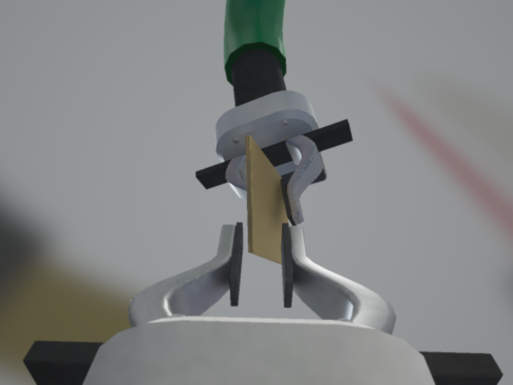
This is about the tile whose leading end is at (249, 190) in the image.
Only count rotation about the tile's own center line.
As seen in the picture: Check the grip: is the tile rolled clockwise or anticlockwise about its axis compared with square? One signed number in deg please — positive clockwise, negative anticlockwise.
+11
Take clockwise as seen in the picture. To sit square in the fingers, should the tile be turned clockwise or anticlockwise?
anticlockwise
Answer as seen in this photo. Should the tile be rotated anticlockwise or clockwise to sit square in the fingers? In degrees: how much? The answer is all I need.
anticlockwise, 11 degrees
